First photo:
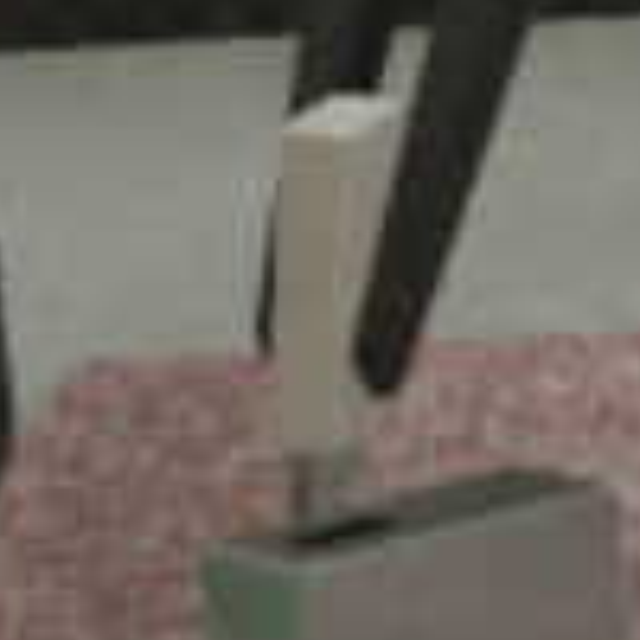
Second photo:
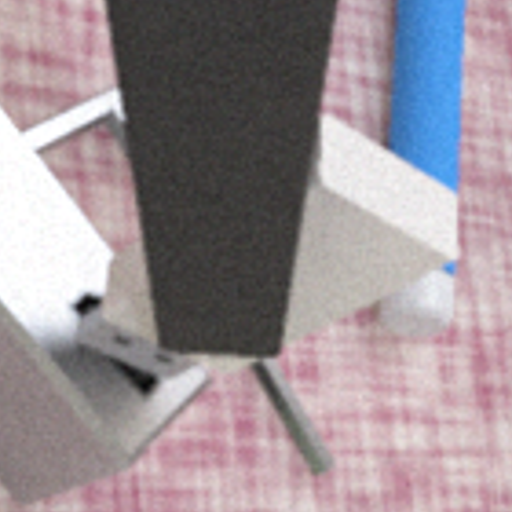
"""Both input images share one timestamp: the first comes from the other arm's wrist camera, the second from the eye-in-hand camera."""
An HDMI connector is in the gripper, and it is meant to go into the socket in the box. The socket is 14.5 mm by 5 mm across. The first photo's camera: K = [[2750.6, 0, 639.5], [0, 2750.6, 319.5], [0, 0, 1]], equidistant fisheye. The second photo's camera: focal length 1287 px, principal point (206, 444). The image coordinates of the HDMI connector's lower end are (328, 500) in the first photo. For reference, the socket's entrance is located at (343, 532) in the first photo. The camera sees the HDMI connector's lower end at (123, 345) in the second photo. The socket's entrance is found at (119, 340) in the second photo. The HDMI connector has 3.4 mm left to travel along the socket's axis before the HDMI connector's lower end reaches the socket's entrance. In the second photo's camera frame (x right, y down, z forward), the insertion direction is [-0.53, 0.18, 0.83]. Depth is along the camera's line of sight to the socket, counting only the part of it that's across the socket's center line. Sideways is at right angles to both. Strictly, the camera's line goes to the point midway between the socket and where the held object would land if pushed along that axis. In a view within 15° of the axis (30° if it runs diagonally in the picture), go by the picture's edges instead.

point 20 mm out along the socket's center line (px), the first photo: (330, 358)
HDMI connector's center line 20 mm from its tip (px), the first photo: (334, 331)
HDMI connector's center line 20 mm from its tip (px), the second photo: (229, 283)
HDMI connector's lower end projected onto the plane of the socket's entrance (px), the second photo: (110, 351)
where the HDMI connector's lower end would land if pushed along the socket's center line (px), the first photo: (330, 530)
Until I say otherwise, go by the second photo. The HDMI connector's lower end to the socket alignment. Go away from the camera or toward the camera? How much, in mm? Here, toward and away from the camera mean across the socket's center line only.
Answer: away, 2.0 mm
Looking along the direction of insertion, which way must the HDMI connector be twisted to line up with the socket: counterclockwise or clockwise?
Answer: clockwise
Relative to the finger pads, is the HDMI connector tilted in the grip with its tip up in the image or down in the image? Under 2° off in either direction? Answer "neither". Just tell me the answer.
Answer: neither
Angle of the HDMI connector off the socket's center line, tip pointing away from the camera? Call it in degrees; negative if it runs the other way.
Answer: -9
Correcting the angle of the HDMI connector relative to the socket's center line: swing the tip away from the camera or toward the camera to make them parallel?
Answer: away
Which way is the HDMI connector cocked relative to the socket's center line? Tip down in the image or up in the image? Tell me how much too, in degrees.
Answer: down, 2°
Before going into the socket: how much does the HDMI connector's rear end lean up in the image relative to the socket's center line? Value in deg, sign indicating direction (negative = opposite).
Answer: 2
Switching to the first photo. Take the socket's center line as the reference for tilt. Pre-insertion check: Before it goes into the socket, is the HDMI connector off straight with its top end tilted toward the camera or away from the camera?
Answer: Its top end is tilted 8° toward the camera.
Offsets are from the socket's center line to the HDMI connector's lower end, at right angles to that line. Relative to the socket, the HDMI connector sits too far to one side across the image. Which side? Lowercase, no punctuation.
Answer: left
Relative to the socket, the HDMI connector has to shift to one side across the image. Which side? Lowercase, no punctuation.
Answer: right
